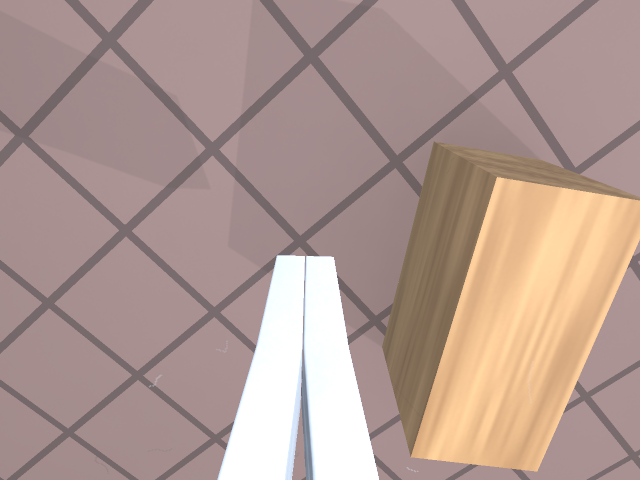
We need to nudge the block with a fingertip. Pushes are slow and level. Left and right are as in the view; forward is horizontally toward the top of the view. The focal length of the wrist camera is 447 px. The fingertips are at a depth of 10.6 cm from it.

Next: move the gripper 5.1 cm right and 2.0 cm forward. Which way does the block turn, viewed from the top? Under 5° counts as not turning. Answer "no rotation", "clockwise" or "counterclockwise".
clockwise

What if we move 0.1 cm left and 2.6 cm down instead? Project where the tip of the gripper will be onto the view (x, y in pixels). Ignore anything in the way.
[302, 249]

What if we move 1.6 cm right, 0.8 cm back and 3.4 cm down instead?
[357, 263]
